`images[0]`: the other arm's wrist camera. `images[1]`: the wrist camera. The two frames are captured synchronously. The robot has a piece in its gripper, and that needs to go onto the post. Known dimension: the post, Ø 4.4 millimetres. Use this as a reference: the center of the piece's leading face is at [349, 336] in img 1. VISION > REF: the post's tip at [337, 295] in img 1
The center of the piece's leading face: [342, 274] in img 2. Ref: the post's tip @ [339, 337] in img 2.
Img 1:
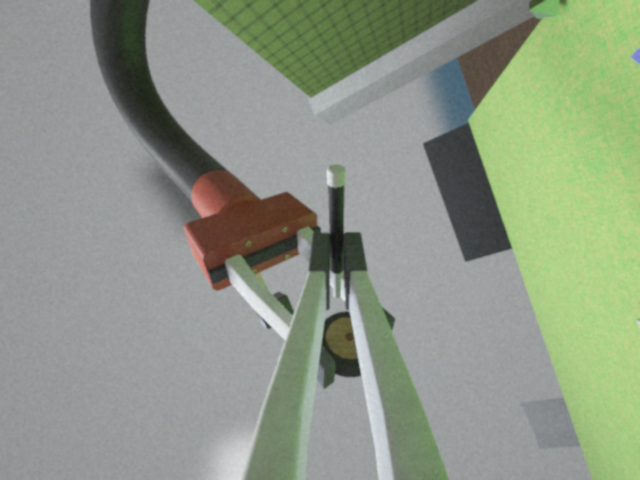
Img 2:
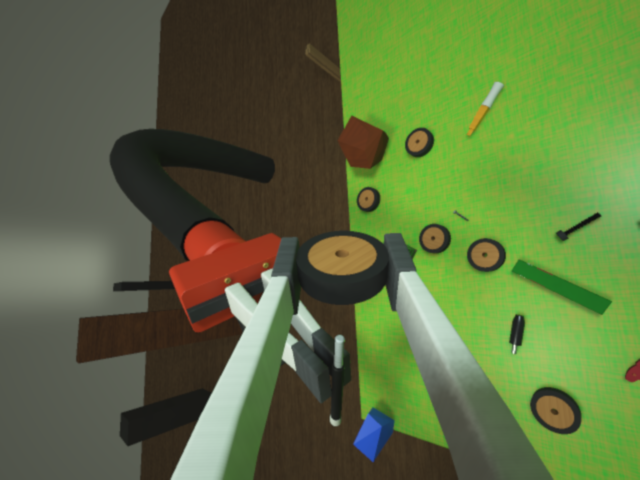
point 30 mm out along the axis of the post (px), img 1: [337, 324]
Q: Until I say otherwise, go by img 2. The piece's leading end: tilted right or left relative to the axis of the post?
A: right
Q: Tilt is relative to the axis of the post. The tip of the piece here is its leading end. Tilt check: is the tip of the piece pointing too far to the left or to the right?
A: right
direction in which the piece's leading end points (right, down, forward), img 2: [0.05, 0.84, 0.54]
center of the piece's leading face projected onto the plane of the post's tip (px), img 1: [350, 307]
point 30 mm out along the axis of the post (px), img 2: [342, 291]
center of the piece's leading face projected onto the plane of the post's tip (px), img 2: [340, 320]
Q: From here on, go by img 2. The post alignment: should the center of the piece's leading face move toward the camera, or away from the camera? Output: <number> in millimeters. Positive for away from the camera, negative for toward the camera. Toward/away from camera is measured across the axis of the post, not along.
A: -11
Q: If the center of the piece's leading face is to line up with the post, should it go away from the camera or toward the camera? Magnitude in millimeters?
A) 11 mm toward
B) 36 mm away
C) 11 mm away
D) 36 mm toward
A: A
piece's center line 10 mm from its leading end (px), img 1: [348, 345]
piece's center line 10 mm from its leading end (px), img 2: [342, 257]
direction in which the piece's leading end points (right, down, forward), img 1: [0.03, -0.78, -0.63]
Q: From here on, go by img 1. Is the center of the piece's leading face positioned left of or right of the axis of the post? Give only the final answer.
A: right
